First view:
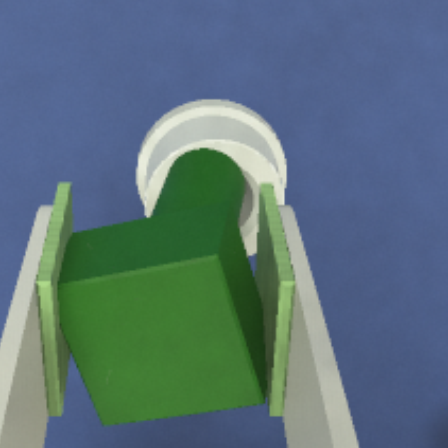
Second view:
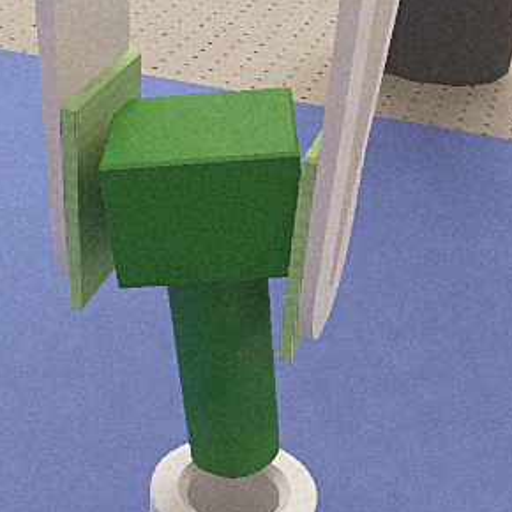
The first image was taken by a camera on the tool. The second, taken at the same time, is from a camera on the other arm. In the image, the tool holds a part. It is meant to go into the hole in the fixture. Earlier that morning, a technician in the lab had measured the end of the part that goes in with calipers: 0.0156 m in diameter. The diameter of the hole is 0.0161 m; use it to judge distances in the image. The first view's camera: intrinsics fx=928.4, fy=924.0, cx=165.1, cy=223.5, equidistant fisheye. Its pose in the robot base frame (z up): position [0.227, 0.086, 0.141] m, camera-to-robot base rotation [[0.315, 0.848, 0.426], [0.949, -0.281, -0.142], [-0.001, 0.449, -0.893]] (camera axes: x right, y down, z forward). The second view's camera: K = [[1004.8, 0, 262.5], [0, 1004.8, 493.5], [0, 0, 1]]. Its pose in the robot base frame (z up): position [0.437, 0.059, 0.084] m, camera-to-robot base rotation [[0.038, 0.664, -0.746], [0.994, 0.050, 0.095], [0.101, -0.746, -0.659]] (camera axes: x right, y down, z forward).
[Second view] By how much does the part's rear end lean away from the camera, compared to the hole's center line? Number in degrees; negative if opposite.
1
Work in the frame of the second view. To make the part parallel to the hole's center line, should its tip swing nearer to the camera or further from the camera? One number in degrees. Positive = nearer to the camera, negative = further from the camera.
-1
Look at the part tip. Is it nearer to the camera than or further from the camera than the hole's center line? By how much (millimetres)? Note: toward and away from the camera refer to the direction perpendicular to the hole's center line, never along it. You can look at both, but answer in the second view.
6 mm further
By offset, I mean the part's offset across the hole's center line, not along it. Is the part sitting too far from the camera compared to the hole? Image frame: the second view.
Yes
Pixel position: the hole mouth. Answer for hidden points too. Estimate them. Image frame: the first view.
(215, 205)
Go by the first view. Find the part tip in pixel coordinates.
(207, 180)
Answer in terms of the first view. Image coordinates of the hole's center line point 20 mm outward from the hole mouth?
(220, 252)
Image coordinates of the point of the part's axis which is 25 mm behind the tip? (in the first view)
(188, 240)
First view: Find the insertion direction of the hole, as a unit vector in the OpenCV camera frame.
[0.00, -0.45, 0.89]
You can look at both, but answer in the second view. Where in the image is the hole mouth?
(234, 487)
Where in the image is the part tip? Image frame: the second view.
(235, 456)
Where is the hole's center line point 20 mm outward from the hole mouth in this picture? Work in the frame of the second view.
(244, 392)
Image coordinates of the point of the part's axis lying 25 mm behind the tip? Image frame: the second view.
(222, 332)
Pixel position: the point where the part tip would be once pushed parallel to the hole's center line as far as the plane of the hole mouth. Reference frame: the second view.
(235, 463)
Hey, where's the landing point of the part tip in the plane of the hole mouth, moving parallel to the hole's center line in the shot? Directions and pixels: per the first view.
(206, 177)
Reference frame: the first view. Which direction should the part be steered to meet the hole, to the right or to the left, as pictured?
It should be steered to the right.
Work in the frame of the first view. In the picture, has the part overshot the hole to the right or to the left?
It has overshot to the left.
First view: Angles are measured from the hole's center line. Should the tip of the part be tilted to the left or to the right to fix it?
The tip should be tilted to the left.
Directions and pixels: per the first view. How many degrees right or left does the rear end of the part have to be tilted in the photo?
10° right.
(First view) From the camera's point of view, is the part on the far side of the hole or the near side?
The near side
